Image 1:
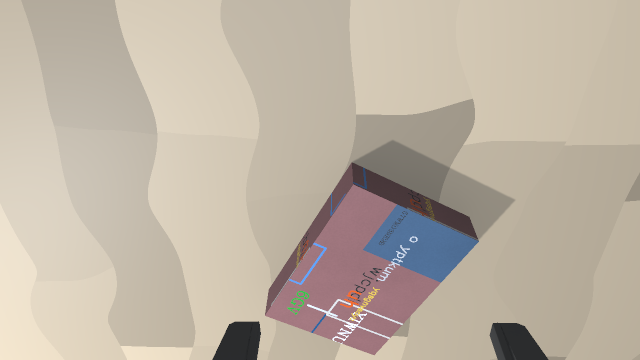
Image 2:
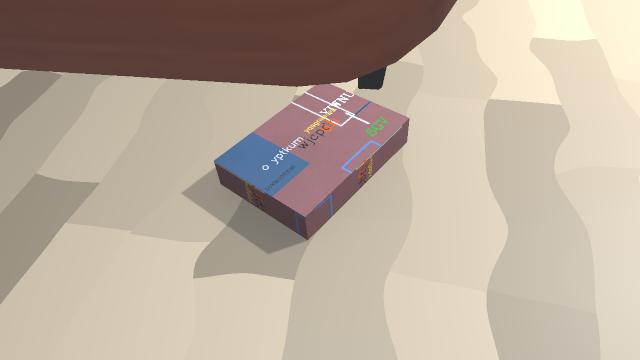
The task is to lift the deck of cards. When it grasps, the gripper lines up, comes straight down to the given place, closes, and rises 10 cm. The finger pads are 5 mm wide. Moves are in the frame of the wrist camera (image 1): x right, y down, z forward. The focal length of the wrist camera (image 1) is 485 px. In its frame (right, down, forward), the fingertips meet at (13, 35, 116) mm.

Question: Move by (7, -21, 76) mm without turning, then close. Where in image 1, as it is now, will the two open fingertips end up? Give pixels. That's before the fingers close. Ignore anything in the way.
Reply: (300, 215) and (439, 215)

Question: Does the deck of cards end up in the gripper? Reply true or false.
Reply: false
